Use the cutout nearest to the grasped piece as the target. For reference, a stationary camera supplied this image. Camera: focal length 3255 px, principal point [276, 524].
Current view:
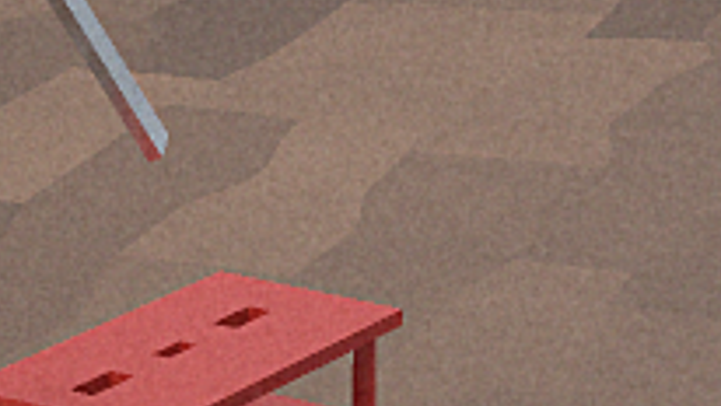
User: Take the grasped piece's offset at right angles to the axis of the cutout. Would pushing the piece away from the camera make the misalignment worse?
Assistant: Yes

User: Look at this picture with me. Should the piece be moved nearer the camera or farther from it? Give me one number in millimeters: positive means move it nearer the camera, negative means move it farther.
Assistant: +5.8 mm

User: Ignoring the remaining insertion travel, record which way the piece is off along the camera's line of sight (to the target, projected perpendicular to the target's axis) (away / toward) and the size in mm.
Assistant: Away, 5.8 mm

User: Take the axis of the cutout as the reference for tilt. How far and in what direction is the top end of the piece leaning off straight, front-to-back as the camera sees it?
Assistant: 12° toward the camera

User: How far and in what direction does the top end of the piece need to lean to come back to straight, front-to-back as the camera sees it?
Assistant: 12° away from the camera

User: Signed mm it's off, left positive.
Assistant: 2.8 mm

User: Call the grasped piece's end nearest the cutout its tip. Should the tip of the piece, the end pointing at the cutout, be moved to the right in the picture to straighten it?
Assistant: No

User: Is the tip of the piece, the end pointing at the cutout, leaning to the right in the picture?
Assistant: Yes
